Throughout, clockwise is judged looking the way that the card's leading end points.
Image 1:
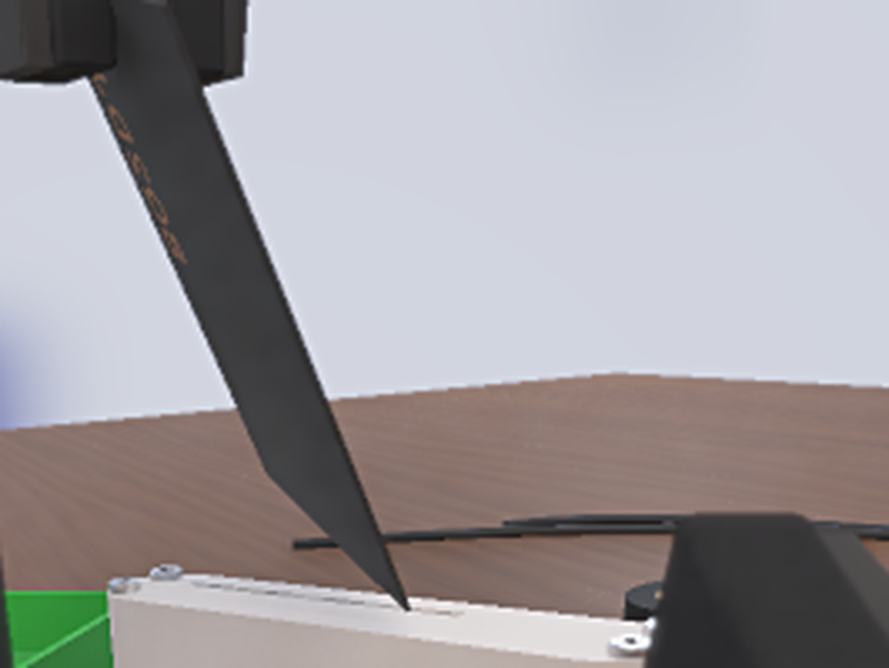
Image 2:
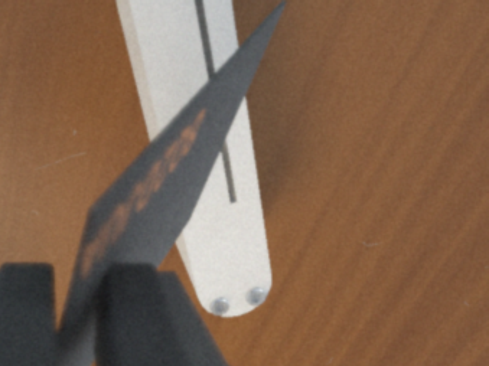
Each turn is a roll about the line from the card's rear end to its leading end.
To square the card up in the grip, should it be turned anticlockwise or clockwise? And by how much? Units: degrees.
anticlockwise, 9°
